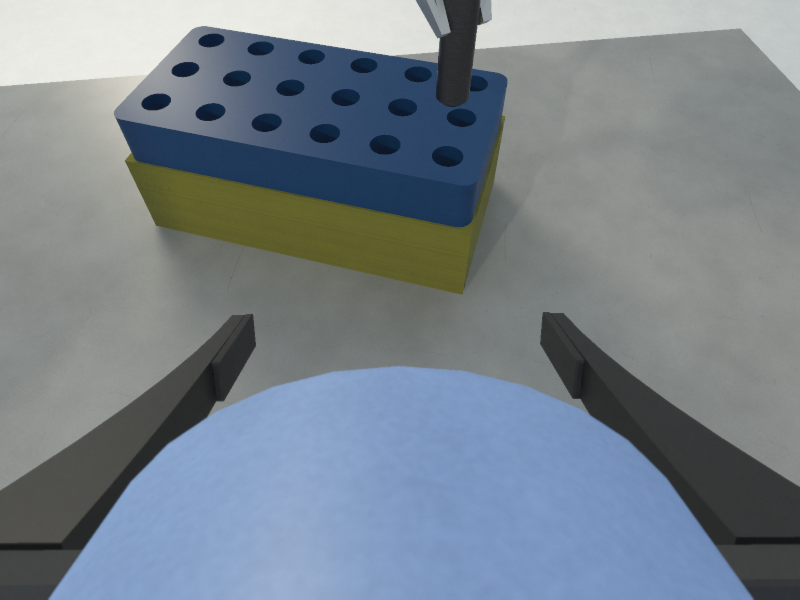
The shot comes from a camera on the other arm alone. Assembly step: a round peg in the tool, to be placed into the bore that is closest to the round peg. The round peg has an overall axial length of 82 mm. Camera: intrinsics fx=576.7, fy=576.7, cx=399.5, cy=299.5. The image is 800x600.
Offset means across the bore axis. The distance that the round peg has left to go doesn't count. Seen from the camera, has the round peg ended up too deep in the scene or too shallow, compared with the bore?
Too deep
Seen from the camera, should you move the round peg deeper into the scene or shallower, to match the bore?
Shallower
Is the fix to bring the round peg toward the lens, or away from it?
Toward the lens, 3.8 mm.
